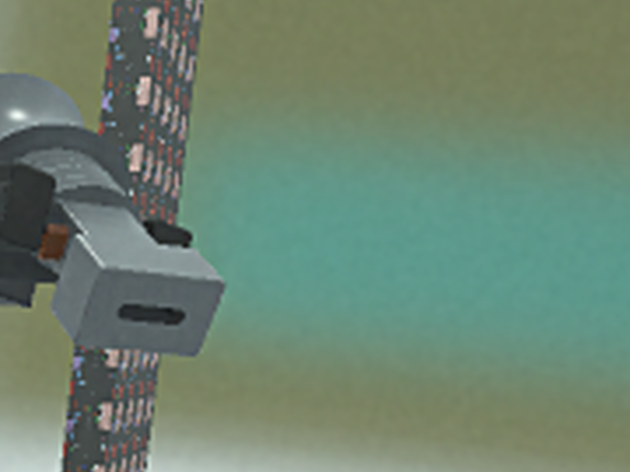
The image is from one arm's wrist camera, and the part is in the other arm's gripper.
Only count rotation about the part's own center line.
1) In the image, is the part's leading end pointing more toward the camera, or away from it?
toward
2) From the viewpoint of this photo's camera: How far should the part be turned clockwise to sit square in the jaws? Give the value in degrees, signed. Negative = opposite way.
13
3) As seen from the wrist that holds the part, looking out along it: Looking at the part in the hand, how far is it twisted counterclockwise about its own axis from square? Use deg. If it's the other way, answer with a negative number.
-13
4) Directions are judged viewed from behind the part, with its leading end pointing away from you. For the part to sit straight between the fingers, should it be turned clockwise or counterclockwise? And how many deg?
counterclockwise, 13 deg
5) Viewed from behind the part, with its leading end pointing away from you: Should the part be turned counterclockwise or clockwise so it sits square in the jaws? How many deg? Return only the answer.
counterclockwise, 13 deg
